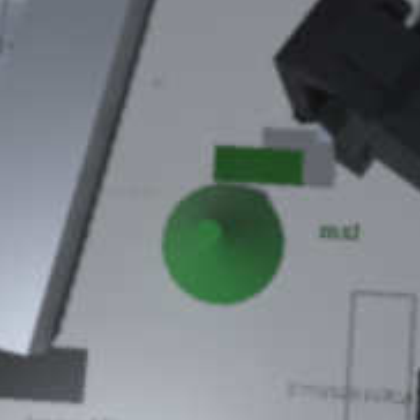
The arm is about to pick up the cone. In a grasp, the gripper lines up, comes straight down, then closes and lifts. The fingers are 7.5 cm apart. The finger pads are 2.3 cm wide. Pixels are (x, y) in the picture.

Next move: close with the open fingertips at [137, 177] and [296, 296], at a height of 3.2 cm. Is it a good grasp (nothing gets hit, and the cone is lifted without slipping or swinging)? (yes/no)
yes
